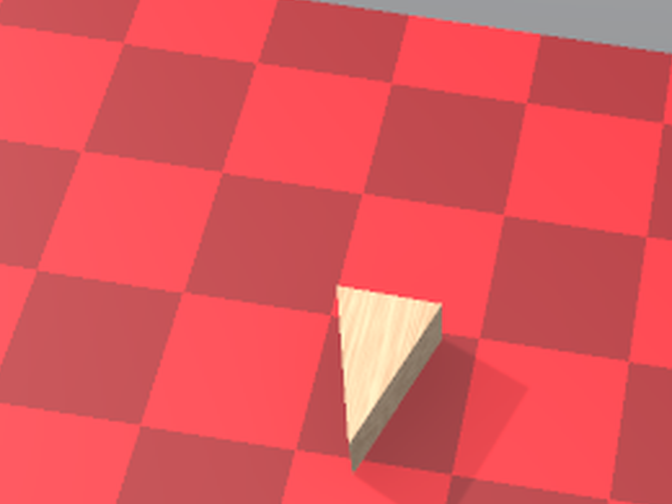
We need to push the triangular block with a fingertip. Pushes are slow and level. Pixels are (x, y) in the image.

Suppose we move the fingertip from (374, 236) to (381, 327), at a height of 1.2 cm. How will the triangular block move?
It slides along with almost no turn.
